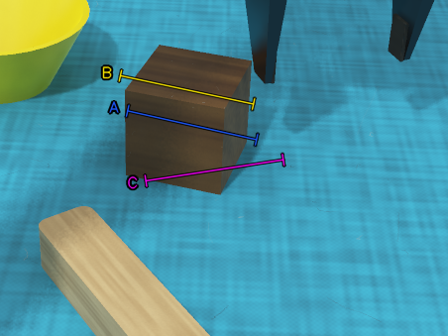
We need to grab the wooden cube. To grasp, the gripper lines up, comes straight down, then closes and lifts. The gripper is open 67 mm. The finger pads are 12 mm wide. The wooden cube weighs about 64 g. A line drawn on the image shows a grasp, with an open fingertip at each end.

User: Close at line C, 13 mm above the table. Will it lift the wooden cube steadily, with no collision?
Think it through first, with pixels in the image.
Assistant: Open fingertips: (145, 180) and (283, 159)
Way in: clear.
The fingers overlap it by 34 mm from their tips.
They meet a corner or a slope.
That's too steep for friction to hold.
Answer: No.
